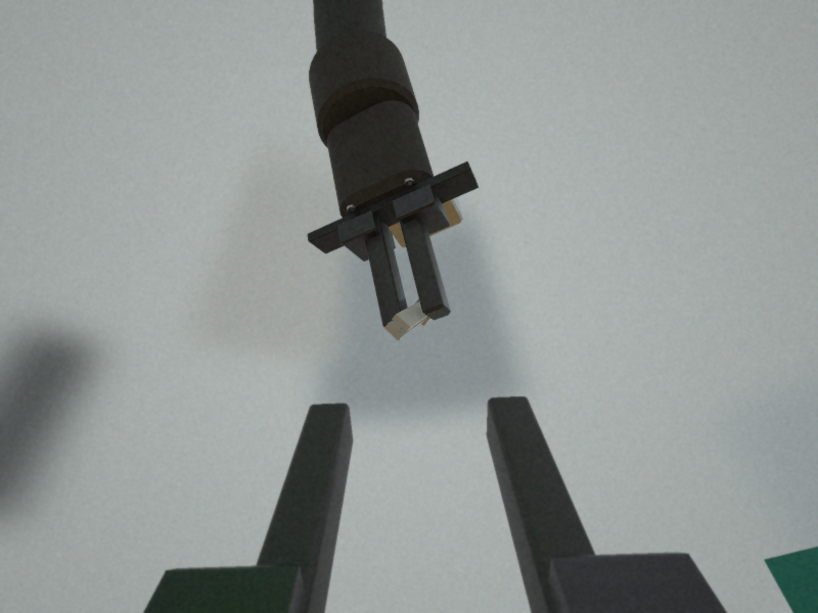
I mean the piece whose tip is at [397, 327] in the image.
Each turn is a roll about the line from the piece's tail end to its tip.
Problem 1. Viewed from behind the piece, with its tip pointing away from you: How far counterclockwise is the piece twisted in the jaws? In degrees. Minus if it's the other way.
-28

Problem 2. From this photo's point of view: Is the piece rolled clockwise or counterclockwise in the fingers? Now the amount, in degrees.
28 degrees counterclockwise

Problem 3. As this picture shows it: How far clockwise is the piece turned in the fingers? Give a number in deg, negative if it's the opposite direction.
-28
